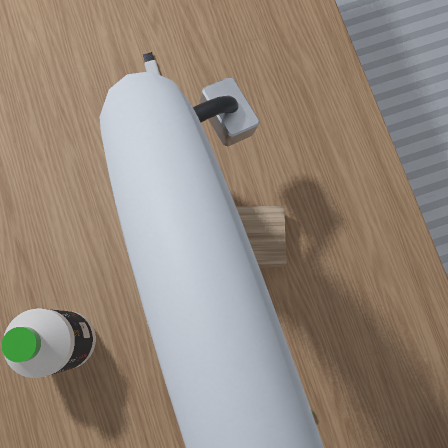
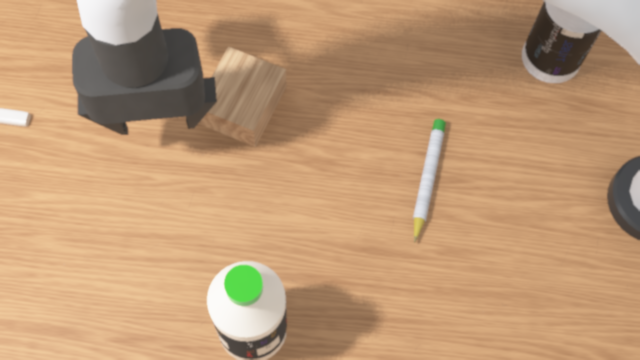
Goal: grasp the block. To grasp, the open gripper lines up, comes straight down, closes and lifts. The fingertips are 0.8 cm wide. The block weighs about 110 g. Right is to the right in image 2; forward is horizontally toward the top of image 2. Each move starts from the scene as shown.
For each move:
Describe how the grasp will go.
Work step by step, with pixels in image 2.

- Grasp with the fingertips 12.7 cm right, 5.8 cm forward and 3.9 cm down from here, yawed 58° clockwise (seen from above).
Open fingertips: [275, 76] and [310, 114]
Their height above the table: 1.7 cm
Way in: a finger hits the block at [277, 66].
Answer: A finger hits the block on the way in.

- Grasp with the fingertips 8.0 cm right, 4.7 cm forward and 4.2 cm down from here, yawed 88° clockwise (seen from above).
Open fingertips: [243, 82] and [250, 130]
Their height above the table: 1.5 cm
Way in: a finger hits the block at [253, 121].
Answer: A finger hits the block on the way in.
